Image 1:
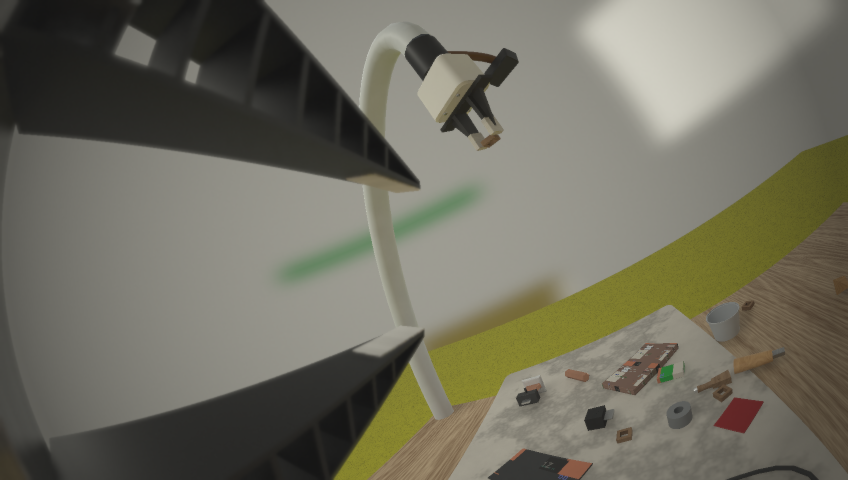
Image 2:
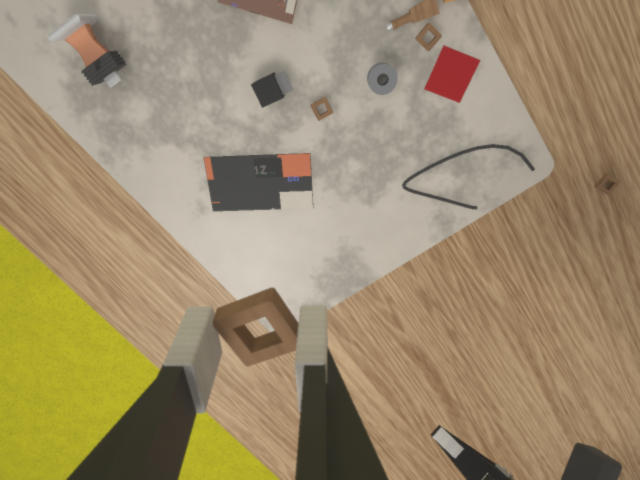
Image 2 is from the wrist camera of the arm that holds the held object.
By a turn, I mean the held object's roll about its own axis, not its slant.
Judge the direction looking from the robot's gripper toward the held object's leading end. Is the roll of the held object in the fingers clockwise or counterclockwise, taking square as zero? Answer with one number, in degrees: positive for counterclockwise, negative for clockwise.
24

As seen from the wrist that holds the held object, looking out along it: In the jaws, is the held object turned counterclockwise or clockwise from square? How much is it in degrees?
24° counterclockwise

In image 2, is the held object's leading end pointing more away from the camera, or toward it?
away
